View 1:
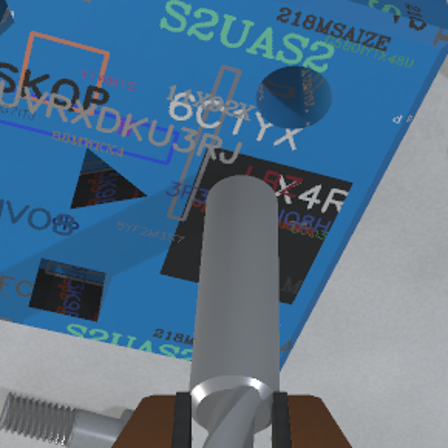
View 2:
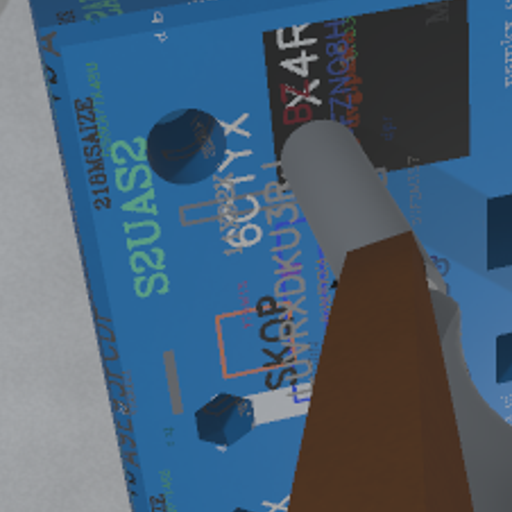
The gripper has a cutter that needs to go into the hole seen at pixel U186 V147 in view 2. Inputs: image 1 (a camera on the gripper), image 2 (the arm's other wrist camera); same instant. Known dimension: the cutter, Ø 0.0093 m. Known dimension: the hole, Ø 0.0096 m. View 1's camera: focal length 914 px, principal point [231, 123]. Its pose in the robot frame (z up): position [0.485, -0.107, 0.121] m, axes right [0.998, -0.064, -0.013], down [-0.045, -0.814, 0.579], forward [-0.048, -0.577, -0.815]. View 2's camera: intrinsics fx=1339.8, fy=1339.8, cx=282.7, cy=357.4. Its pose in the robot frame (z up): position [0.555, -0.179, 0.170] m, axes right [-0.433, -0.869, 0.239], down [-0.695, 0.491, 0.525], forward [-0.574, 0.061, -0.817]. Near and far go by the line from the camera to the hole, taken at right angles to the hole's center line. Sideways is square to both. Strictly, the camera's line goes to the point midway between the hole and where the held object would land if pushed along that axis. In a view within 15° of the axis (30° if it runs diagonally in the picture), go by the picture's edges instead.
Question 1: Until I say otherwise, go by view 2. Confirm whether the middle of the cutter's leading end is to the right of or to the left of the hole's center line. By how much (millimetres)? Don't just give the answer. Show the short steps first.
Leading end at [317, 153], hole at [186, 147]
Gap along the axis ≈ 3.8 mm
Pushed straight in, it lands at [309, 140]
Its miss has a component of 110.9 px right
Scale that way ≈ 8.44 px/mm
Offset = 110.9 / 8.44 = 13.1 mm
=> 13.1 mm right
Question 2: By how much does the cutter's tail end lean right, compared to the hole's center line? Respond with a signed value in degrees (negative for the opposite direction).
-2
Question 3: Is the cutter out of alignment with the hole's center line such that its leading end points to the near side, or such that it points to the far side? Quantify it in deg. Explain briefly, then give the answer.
Leading end at [317, 153]
50 mm back along its center line: [455, 399]
If it were straight, that would be at [467, 382]
The difference has a component of 9.2 px to the far side
At about 8.8 px/mm, that's 9.2 / 8.8 = 1.0 mm
Its tail end leans asin(1.0 / 50) = 1° that way, so its leading end points to the near side
=> 1° to the near side
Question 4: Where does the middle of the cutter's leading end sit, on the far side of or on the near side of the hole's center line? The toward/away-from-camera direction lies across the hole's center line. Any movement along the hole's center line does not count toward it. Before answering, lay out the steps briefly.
View 2: leading end at [317, 153], hole at [186, 147]
View 1: leading end at [242, 199], hole at [294, 98]
Let g be the gap along the axis, d the offset away from view 2's camera, and s the offset to the right in view 2
s ≈ 13.1 mm
In view 2 it looks 6.9 mm out along the axis: 0.43 g + 0.9 d - 0.09 s = 6.9
In view 1 it looks 12.7 mm out along the axis: 0.56 g - 0.04 d + 0.83 s = 12.7
Solving: g = 3.8 mm, d = 7.2 mm
=> Far side
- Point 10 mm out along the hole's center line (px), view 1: [297, 145]
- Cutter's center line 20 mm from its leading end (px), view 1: [237, 309]
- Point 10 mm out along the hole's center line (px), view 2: [202, 182]
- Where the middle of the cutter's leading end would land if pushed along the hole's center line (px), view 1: [242, 181]
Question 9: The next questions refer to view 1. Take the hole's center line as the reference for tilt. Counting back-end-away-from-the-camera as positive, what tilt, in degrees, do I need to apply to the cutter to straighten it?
2 degrees
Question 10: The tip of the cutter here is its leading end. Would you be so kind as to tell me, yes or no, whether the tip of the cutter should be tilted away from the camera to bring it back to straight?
No
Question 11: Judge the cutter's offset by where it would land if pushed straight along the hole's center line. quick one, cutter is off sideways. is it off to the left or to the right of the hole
to the left
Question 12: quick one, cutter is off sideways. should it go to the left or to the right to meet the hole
to the right
